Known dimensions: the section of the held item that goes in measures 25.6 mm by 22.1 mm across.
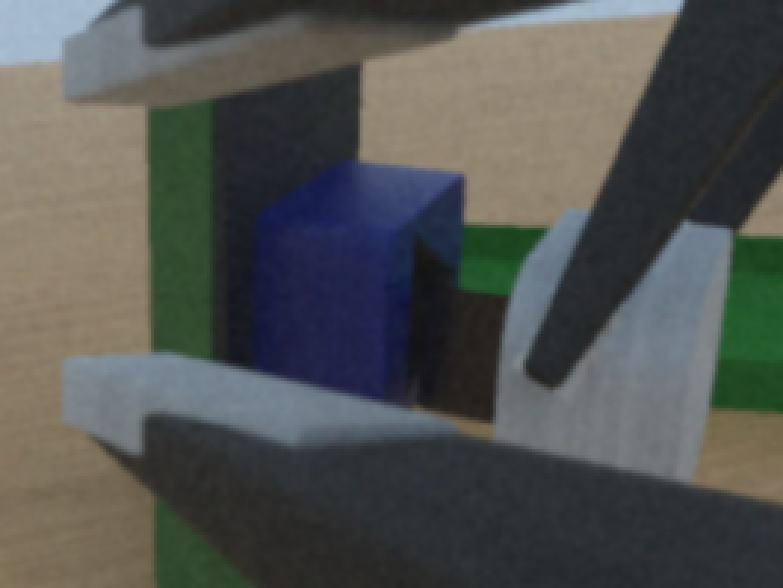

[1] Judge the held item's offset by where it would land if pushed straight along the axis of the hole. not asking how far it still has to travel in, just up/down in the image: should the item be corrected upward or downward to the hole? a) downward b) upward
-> b
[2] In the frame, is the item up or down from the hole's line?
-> It's down from the line in the frame.
